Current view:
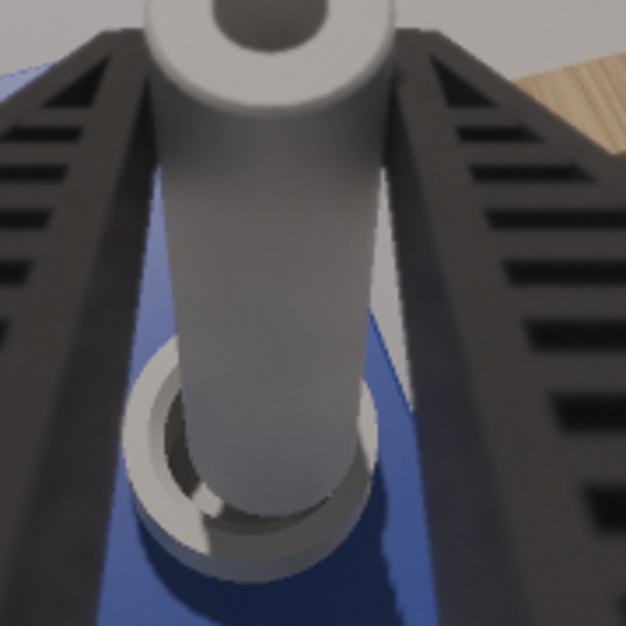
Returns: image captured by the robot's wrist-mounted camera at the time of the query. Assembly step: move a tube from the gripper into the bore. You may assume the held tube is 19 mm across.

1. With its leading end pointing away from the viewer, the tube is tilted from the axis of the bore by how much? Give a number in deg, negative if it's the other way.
-1

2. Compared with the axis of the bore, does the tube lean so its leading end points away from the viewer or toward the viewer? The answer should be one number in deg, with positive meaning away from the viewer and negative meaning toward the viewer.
-1
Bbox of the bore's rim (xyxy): [163, 347, 337, 519]

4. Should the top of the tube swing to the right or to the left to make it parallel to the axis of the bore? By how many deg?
Right, 1°
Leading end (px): [272, 429]

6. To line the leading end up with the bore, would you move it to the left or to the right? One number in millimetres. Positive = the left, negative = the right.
+2.4

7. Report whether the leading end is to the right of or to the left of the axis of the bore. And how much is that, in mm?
Right, 2.4 mm

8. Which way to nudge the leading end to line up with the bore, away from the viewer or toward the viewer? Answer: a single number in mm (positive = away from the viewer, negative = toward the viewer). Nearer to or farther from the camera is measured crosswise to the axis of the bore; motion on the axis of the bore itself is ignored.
+0.1
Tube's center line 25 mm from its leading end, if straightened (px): [274, 333]
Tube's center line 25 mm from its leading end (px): [271, 328]
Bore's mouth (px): [250, 430]
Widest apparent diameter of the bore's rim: 175 px
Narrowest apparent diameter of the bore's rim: 170 px
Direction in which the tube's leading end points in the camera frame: [0.00, 0.66, 0.75]
